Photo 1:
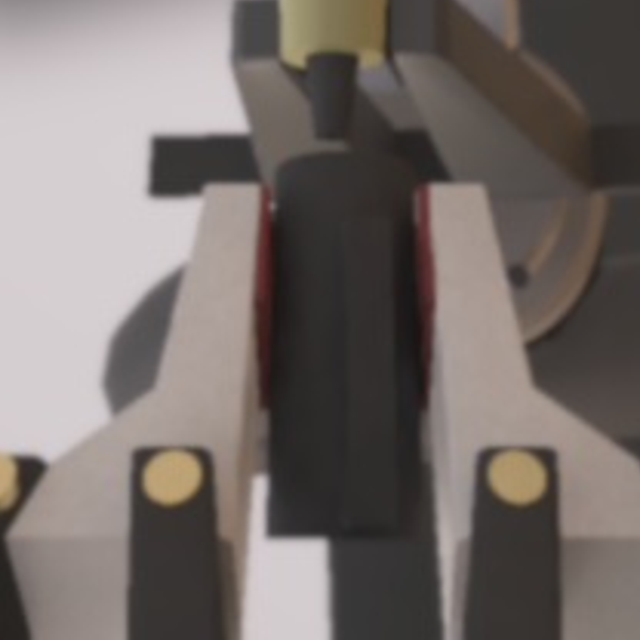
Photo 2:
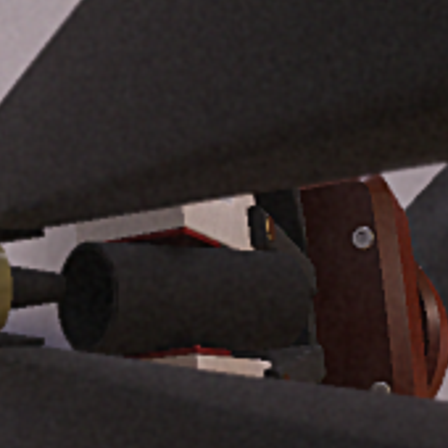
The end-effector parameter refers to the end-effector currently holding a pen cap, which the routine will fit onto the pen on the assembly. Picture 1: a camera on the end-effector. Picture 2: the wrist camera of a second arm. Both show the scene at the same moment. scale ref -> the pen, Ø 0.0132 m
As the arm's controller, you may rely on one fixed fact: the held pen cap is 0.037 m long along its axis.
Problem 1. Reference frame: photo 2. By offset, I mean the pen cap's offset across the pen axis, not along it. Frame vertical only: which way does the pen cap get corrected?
Toward the top

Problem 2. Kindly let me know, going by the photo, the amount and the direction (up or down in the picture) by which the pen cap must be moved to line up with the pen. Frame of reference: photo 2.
Up, 2 mm

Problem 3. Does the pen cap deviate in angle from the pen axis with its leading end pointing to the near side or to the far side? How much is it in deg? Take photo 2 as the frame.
Near side, 6°

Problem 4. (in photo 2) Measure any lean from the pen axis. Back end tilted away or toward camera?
away
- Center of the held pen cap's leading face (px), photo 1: (344, 169)
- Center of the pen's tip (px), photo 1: (331, 137)
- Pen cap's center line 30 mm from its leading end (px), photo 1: (344, 460)
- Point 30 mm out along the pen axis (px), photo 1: (327, 422)
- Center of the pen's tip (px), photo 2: (60, 287)
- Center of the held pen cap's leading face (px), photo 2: (84, 298)
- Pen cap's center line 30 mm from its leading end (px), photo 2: (243, 300)
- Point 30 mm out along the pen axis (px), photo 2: (237, 285)
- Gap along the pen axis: 4 mm
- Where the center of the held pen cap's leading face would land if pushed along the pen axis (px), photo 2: (61, 298)
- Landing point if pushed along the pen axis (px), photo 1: (344, 137)
